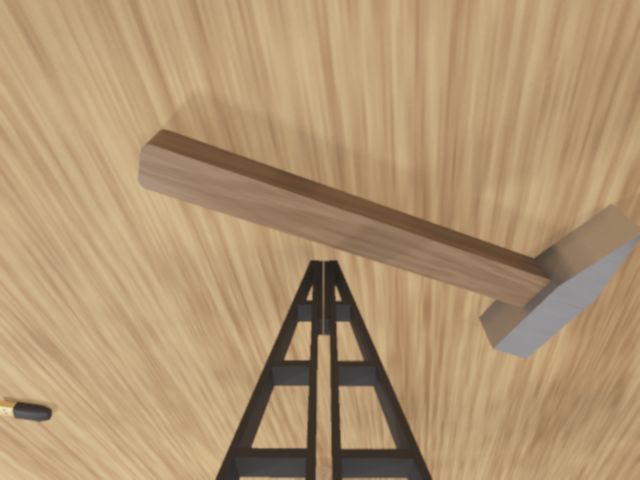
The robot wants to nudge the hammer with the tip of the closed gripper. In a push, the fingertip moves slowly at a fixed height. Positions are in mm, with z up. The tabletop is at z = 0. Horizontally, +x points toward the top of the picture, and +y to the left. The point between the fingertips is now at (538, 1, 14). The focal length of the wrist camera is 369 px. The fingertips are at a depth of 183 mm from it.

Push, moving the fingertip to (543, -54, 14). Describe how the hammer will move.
It slides, and turns clockwise by about 15° (seen from above).

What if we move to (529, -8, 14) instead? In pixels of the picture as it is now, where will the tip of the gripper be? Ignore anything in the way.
(342, 280)

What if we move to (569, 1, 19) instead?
(324, 219)
